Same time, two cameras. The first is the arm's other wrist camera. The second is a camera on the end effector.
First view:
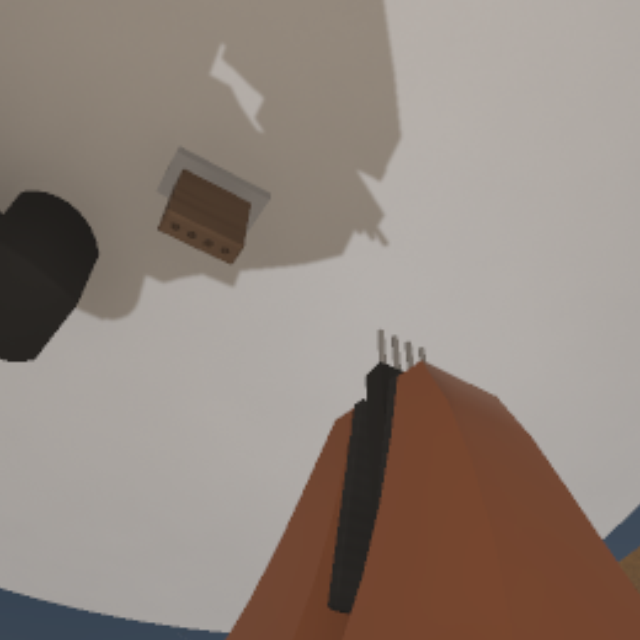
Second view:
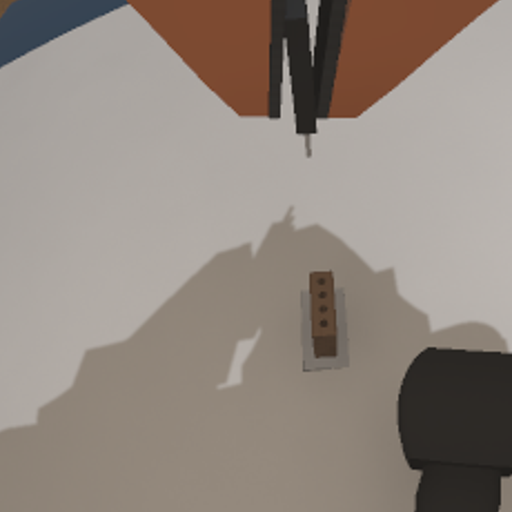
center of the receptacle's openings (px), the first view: [200, 239]
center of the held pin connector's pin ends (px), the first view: [401, 340]
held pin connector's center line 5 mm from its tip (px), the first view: [404, 365]
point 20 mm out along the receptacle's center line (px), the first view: [173, 354]
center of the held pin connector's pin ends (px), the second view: [307, 140]
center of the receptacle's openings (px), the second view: [322, 301]
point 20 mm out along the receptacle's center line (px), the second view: [316, 233]
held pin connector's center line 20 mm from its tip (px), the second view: [300, 61]
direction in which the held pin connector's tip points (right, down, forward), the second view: [0.13, 0.49, 0.86]
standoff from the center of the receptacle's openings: 3 mm
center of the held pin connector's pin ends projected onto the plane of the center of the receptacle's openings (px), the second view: [308, 152]
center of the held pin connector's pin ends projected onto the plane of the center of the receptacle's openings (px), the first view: [398, 324]
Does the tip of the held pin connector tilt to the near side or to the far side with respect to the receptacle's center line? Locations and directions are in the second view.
far side
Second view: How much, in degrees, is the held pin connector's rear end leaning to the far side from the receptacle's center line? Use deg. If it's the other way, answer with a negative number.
-3
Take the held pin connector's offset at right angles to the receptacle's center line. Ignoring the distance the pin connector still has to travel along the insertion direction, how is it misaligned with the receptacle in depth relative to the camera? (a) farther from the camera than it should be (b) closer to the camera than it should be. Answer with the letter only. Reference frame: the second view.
a
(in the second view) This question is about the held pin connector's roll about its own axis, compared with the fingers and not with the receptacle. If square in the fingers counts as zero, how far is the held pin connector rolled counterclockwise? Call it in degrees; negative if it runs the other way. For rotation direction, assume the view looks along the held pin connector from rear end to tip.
0
